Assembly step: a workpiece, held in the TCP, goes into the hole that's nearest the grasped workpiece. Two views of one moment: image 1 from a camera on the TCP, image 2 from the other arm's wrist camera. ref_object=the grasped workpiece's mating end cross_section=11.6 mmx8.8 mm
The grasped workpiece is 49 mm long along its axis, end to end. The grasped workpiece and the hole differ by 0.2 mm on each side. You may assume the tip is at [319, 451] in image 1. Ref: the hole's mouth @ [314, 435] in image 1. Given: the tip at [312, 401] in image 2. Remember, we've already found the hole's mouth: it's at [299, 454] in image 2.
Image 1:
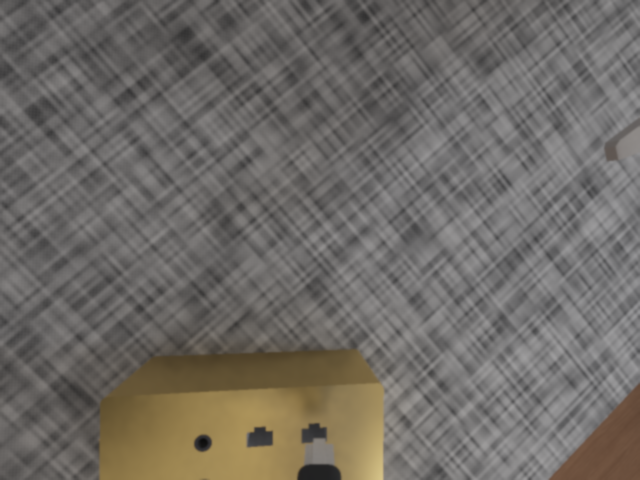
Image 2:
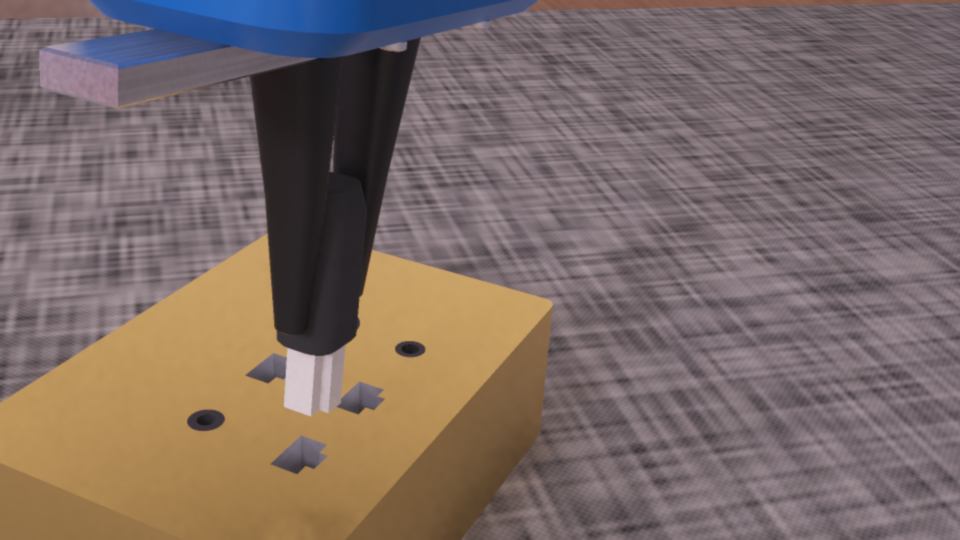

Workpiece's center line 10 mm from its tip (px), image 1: [319, 470]
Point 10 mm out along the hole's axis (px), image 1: [316, 450]
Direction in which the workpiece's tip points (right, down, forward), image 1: [0.00, 0.00, 1.00]
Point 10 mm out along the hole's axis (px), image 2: [298, 417]
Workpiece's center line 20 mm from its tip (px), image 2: [318, 316]
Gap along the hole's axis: 15.9 mm
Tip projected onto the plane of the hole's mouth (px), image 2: [313, 461]
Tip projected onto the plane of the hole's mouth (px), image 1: [315, 426]

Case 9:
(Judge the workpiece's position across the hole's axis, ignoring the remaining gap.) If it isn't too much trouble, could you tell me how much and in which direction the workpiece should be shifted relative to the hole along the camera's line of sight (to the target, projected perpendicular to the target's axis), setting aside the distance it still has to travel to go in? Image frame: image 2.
2.6 mm away from the camera

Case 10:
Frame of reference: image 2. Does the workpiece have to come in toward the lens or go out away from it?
out

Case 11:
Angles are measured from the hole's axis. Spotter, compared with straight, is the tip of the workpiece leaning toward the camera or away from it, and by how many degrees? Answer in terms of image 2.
Toward the camera, 5°

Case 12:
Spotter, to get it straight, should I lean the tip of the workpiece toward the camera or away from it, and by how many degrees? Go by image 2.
Away from the camera, 5°

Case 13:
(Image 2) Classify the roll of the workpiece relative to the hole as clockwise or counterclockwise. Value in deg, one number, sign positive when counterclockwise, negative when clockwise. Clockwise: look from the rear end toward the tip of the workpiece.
0

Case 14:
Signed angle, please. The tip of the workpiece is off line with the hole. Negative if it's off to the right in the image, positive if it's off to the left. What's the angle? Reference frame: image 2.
4°

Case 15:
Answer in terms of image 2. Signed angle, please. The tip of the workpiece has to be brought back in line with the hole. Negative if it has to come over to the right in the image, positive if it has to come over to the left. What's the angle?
-4°

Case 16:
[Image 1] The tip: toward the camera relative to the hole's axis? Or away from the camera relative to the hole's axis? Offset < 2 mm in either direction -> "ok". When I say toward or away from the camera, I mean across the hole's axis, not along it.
Toward
